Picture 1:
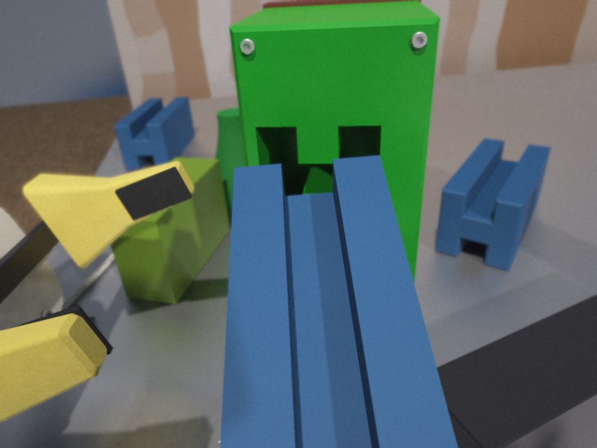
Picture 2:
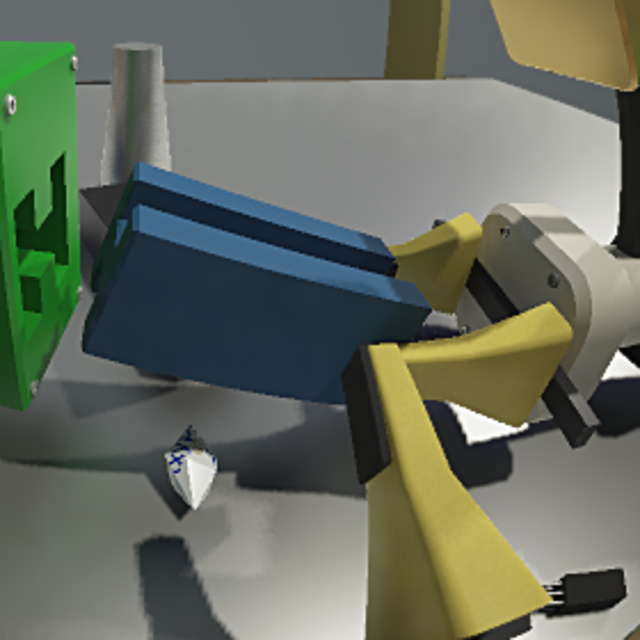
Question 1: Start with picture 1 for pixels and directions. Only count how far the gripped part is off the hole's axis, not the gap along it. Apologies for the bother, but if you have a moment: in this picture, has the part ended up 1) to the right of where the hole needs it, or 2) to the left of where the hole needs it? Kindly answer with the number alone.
2
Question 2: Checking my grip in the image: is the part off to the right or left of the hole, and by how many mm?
Left, 1.5 mm
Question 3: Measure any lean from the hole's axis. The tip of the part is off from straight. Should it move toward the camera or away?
away
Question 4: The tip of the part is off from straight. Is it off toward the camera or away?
toward
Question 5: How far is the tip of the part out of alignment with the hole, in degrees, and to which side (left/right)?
13 degrees, left
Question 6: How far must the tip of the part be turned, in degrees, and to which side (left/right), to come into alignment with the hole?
13 degrees, right
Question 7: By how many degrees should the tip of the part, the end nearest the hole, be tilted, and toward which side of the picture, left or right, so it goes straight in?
13° to the right
